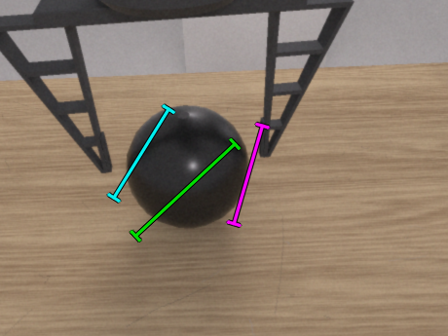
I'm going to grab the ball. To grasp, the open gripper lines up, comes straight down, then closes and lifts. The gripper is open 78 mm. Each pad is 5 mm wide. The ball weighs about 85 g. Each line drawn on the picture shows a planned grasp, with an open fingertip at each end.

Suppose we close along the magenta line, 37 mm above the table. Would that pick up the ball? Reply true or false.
false
